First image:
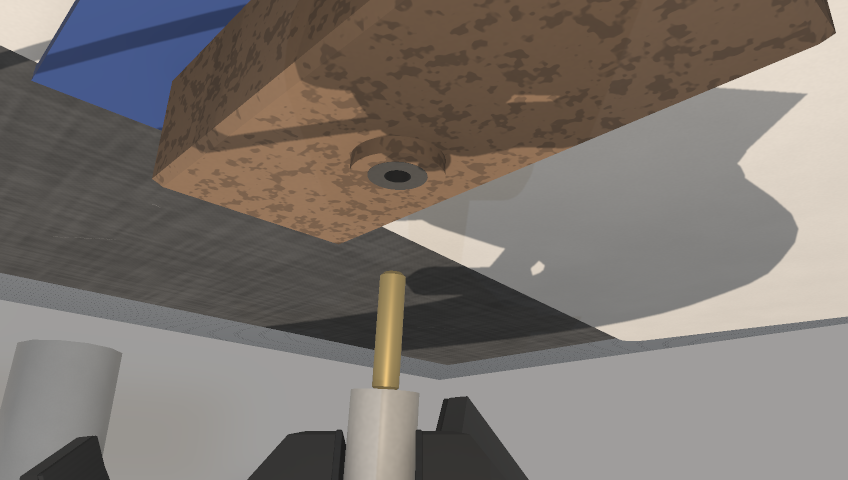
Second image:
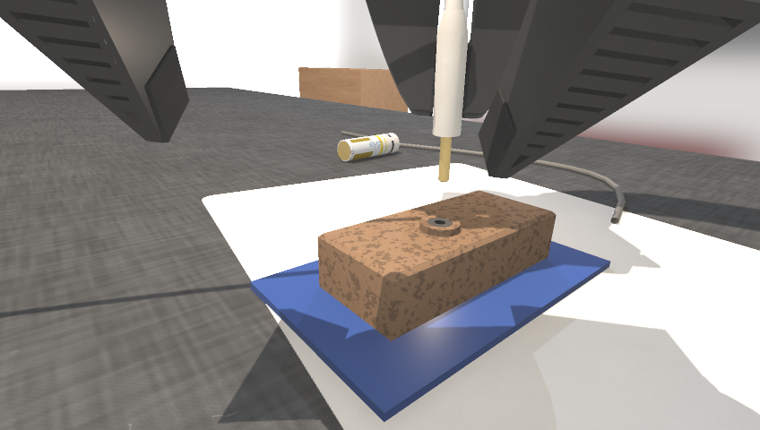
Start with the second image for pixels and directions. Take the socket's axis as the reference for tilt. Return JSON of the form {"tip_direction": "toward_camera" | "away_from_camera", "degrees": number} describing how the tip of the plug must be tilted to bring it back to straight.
{"tip_direction": "toward_camera", "degrees": 4}
